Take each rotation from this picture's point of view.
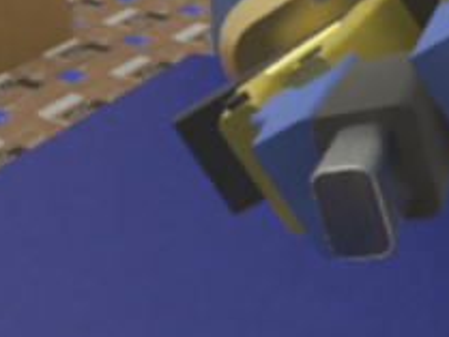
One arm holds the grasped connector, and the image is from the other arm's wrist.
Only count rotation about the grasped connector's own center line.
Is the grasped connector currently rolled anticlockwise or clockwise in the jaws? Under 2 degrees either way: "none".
clockwise

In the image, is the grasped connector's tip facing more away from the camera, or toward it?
toward
